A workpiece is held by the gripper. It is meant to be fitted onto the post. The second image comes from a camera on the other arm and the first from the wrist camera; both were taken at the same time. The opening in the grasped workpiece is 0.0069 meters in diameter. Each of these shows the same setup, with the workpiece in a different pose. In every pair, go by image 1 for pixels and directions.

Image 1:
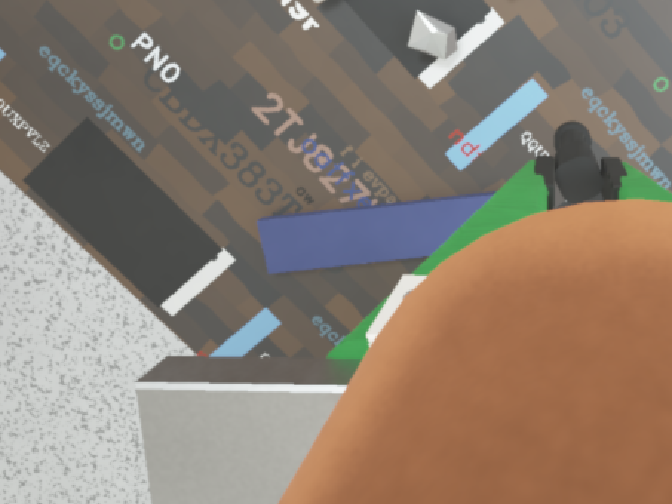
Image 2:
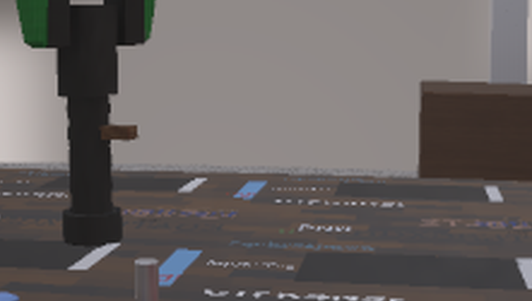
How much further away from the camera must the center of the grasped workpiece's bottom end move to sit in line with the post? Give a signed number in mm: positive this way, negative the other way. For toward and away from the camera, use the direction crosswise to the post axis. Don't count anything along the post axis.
29.4
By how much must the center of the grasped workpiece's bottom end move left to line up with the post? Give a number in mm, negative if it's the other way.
4.2
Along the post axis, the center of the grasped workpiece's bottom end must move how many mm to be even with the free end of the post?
0.9 mm

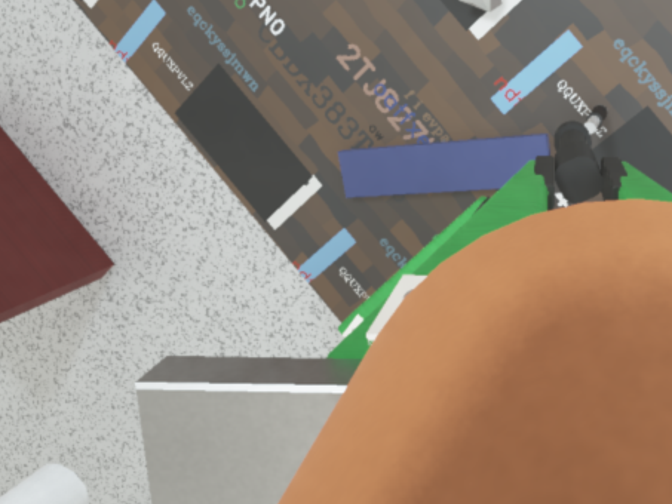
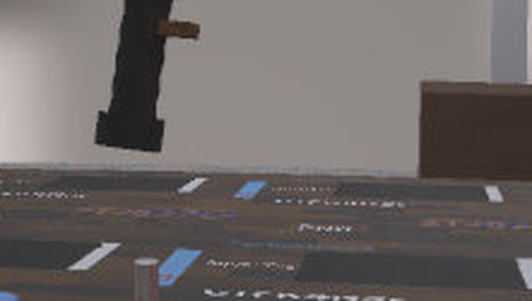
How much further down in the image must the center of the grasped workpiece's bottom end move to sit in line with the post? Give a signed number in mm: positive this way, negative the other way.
0.5
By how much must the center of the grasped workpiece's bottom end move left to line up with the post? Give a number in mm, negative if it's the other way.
-4.7
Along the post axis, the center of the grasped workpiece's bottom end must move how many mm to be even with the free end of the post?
31.6 mm

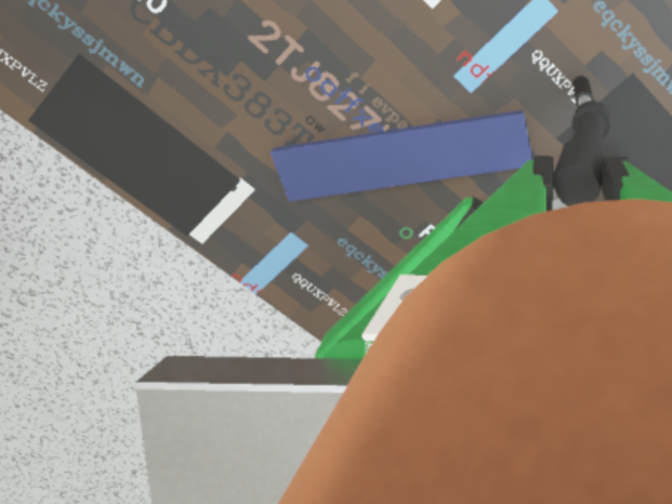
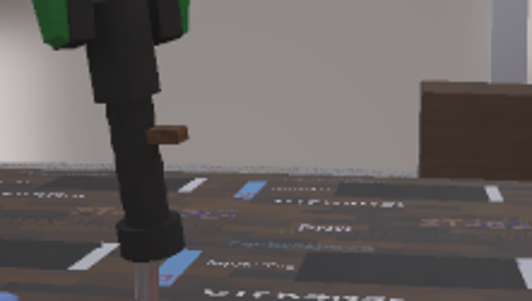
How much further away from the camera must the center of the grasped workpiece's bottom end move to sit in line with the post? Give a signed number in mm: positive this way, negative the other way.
-0.6
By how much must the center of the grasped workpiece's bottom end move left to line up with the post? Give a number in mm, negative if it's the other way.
2.1
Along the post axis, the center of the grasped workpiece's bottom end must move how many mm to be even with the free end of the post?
2.7 mm
